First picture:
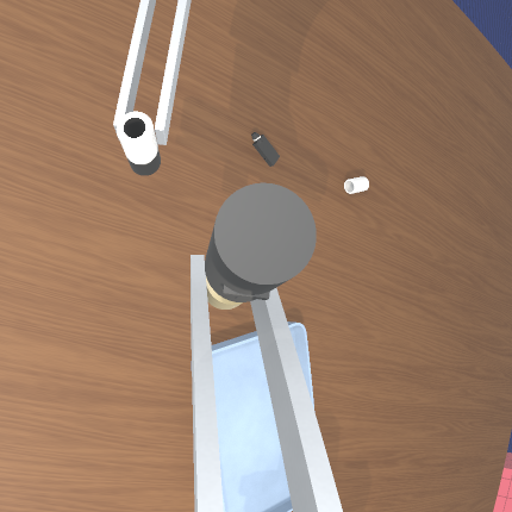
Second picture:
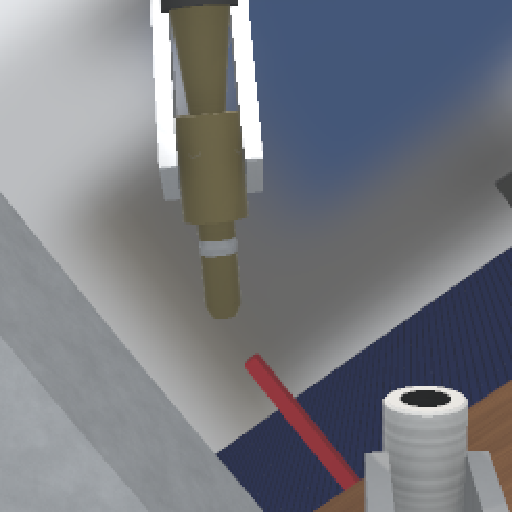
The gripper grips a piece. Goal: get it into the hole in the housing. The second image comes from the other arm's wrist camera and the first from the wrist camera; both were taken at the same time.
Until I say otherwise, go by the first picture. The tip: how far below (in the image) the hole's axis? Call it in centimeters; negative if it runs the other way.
+4.90
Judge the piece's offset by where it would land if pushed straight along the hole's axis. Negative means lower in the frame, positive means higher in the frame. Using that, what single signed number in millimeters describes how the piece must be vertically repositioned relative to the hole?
+49.0 mm
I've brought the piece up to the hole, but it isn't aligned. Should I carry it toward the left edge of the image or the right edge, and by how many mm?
The left edge, 24.6 mm
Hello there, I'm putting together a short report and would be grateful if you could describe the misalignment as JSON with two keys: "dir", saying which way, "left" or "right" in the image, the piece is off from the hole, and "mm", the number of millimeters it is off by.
{"dir": "right", "mm": 24.6}
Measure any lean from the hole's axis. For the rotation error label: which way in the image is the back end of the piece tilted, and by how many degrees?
Right, 2°
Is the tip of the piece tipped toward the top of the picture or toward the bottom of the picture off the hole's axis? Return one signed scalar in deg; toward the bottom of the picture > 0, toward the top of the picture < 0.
0
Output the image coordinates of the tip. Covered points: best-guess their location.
(220, 293)
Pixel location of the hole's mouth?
(134, 127)
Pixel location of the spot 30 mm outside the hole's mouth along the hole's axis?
(119, 81)
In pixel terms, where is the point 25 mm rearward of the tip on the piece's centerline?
(227, 283)
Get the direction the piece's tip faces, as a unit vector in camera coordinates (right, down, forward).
[0.01, 0.19, 0.98]
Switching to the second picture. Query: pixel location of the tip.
(224, 315)
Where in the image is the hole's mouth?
(425, 398)
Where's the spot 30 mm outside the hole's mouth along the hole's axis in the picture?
(427, 163)
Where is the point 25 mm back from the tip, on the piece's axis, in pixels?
(211, 172)
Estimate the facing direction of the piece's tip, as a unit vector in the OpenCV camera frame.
[0.05, 0.93, 0.36]
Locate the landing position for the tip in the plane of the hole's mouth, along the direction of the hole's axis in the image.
(224, 316)
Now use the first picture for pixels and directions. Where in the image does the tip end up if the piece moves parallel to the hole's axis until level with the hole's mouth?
(220, 293)
